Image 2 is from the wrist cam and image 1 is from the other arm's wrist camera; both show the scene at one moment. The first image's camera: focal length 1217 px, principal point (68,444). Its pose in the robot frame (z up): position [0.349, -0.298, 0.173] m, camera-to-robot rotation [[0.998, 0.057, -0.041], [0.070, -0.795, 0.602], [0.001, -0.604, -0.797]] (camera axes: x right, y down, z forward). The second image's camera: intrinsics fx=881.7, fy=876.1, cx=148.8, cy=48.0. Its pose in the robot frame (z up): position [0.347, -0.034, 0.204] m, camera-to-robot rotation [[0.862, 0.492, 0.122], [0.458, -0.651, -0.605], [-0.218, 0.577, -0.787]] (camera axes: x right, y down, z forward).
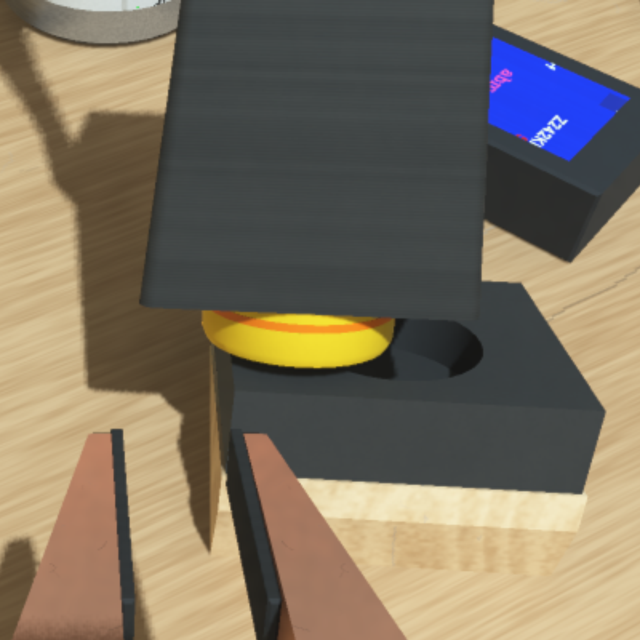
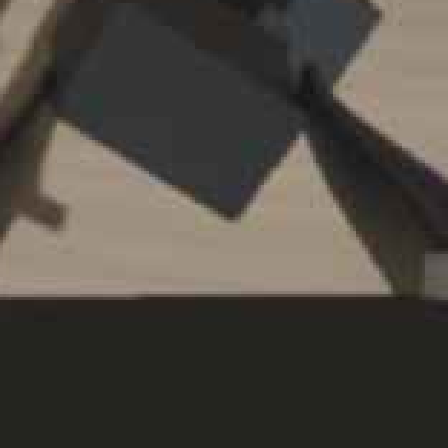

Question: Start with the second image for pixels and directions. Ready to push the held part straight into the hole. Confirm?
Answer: No. Tilt the held part's tail end 2.7 degrees to the left and 5.6 degrees further from the camera, pivoting on its leading end. Shift the held part 15 mm to the right and 5 mm further from the camera. Then slide it straight in.
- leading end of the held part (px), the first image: (295,336)
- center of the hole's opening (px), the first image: (386,337)
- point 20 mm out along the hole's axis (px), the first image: (406,221)
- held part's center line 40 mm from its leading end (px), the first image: (319,77)
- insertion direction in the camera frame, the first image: [-0.03, 0.86, 0.50]
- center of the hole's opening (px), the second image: (228,48)
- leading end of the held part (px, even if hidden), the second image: (166,35)
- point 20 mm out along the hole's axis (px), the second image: (234,72)
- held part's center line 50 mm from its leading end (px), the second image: (173,78)
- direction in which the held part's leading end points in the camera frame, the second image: [-0.01, -0.18, 0.98]
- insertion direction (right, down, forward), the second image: [0.03, -0.28, 0.96]
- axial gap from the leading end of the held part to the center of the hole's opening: 2 mm
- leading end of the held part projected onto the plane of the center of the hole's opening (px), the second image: (166,34)
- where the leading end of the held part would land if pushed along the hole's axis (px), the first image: (294,345)

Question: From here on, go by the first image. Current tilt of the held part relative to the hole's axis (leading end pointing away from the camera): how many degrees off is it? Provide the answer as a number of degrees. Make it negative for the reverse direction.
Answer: -5.8

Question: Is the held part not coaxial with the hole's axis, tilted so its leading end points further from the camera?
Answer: no
